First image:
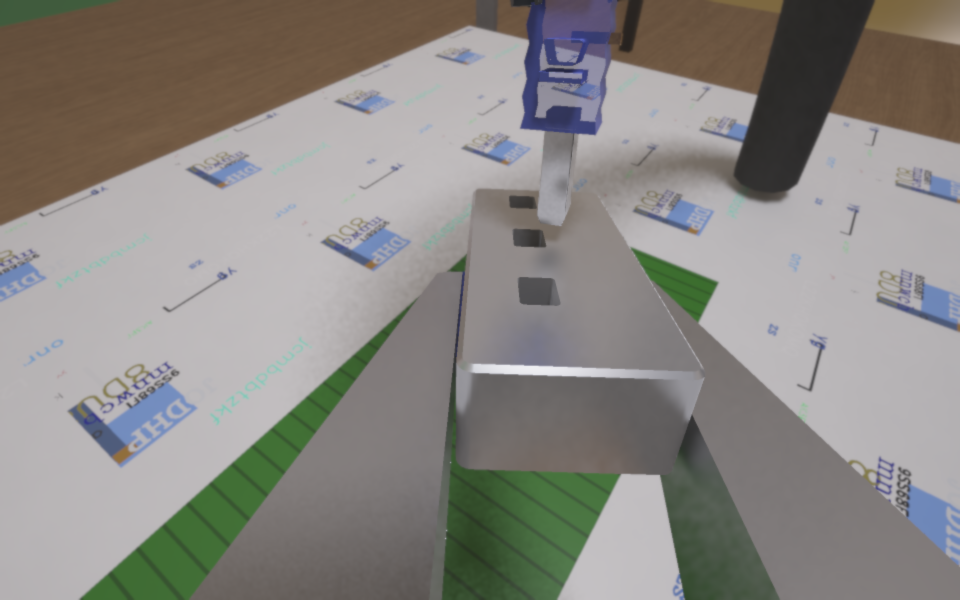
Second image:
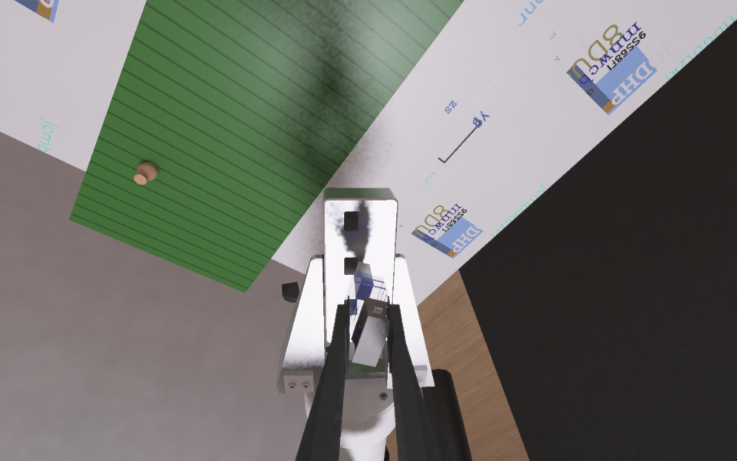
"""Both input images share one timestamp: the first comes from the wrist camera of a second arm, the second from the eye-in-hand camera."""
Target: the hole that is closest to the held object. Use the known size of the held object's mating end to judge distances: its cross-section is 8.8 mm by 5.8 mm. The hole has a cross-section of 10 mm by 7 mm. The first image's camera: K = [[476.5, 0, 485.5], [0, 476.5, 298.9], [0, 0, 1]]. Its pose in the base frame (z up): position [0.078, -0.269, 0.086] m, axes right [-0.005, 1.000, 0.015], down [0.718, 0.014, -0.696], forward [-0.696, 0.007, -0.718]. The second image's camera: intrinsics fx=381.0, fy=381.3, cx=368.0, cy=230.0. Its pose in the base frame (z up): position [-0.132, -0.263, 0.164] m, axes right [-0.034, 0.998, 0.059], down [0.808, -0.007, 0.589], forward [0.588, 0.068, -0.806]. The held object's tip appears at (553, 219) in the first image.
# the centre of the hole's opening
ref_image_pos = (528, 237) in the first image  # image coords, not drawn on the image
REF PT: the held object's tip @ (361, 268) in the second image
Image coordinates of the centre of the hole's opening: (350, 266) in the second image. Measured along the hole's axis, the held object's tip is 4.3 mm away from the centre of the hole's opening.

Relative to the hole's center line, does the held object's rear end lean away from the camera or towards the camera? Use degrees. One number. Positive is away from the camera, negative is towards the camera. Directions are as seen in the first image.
1
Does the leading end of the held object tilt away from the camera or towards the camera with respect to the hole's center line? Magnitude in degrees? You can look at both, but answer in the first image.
1 degree towards
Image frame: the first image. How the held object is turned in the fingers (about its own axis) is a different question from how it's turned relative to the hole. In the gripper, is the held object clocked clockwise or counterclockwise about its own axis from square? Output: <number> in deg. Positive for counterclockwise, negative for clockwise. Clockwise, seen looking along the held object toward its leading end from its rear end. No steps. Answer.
-17
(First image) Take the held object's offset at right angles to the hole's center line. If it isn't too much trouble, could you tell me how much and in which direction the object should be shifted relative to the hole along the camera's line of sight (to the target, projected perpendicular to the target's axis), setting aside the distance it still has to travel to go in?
1 mm toward the camera
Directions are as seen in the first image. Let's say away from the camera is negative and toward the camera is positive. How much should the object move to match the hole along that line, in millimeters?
+1 mm
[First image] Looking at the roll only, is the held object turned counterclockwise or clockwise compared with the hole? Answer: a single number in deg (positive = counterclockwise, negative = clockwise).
-16
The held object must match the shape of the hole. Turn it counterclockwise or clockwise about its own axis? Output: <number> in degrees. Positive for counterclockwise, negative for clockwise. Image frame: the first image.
16
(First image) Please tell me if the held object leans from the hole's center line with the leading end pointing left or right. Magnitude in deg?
1 degree right
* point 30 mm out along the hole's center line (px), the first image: (542, 91)
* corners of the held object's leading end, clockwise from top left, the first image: (545, 212), (565, 215), (560, 226), (539, 223)
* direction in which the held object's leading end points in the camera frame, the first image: [-0.03, 0.87, 0.50]
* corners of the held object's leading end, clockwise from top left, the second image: (359, 261), (367, 263), (363, 276), (355, 273)
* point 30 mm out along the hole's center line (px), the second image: (354, 297)
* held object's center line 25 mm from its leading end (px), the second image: (365, 294)
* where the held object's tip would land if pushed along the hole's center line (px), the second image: (360, 265)
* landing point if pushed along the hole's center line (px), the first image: (550, 237)
